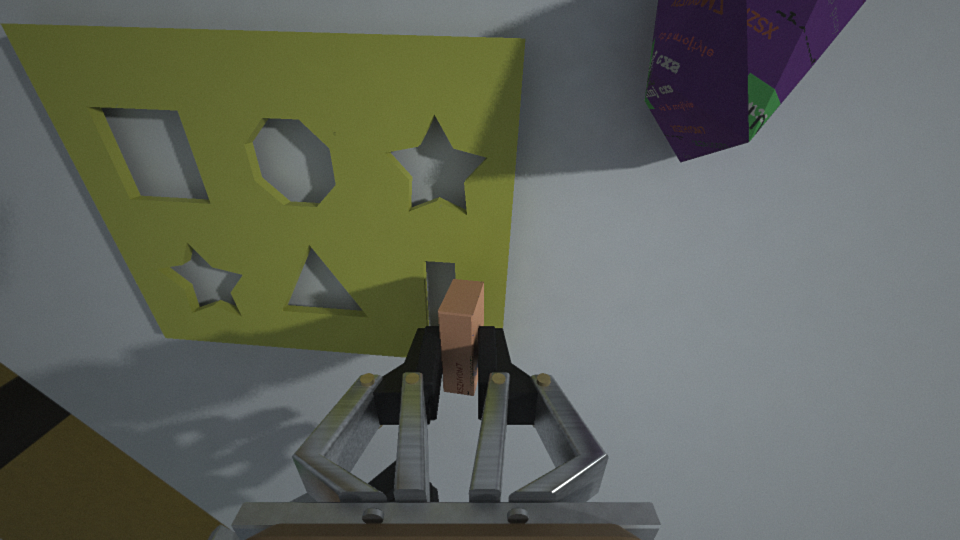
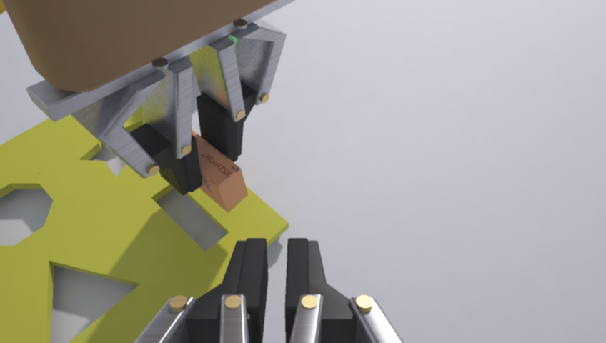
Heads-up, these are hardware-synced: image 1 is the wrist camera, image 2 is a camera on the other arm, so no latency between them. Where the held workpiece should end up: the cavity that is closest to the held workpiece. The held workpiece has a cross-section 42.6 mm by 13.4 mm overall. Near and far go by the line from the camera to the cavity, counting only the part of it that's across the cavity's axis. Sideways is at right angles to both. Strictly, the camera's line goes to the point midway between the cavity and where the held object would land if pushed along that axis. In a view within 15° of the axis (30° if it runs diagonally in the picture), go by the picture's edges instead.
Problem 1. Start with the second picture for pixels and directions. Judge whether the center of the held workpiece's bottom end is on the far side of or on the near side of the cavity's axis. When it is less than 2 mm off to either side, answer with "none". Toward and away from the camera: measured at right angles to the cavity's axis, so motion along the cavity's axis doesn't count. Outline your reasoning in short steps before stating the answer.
The second picture: leading end at (209, 179), cavity at (189, 214)
The first picture: leading end at (469, 319), cavity at (440, 301)
Let g be the gap along the axis, d the offset away from the second picture's camera, and s the offset to the right in the second picture
s ≈ 14.2 mm
In the second picture it looks 13.1 mm out along the axis: 0.53 g + 0.84 d - 0.05 s = 13.1
In the first picture it looks 4.0 mm out along the axis: 0.59 g - 0.8 d + 0.13 s = 4.0
Solving: g = 14.0 mm, d = 7.6 mm
Answer: far side
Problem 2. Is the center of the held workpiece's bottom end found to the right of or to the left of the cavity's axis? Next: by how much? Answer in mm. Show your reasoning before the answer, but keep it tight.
Leading end at (209, 179), cavity at (189, 214)
Gap along the axis ≈ 13.9 mm
Pushed straight in, it lands at (212, 194)
Its miss has a component of 28.2 px right
Scale that way ≈ 1.99 px/mm
Offset = 28.2 / 1.99 = 14.2 mm
Answer: right, 14.2 mm
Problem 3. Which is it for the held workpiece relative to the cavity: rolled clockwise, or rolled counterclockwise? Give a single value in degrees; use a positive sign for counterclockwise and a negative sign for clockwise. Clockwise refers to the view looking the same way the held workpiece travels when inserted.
2
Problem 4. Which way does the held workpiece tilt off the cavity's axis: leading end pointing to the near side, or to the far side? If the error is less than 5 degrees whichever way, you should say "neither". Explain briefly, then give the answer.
If it were straight, the held workpiece would be seen about 36° from end-on
It's seen about 34° from end-on
Its rear end leans 36 - 34 = 2° to the near side, so its leading end points to the far side
Answer: neither
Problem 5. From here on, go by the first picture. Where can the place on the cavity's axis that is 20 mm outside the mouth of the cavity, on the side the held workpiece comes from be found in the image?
(432, 326)
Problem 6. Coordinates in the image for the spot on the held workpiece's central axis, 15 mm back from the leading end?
(462, 340)
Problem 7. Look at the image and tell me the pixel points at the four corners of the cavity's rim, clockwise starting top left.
(422, 260), (455, 263), (455, 337), (427, 335)
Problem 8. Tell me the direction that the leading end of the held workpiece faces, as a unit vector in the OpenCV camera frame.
[0.18, -0.48, 0.86]
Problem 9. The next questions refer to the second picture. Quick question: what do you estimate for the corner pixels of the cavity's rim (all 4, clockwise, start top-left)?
(151, 197), (174, 180), (229, 232), (205, 252)
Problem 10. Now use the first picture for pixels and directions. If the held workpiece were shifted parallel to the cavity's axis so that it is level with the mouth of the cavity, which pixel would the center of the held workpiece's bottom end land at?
(472, 302)
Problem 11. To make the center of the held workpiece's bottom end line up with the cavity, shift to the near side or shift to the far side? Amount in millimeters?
far side, 4.0 mm
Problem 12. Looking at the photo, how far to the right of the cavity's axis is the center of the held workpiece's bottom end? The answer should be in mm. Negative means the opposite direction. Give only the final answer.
15.6
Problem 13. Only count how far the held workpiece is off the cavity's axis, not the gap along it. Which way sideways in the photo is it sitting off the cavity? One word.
right
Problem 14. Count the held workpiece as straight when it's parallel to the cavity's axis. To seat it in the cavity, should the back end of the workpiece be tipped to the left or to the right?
right
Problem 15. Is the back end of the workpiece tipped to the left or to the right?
left
